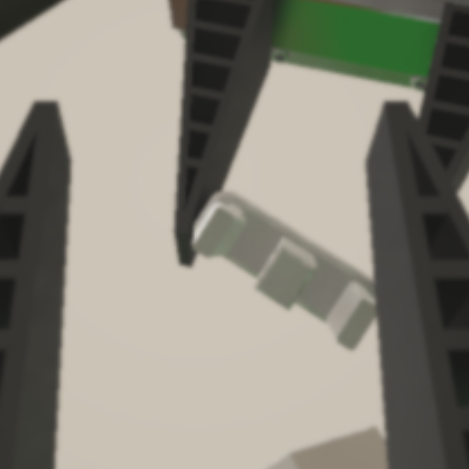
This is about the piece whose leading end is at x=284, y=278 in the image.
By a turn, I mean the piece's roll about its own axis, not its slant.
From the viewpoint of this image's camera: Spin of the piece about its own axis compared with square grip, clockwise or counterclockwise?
clockwise
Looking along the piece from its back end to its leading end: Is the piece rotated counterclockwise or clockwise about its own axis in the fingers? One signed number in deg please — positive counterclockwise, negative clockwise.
19
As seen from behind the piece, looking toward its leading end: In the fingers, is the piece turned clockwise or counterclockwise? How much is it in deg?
counterclockwise, 19°
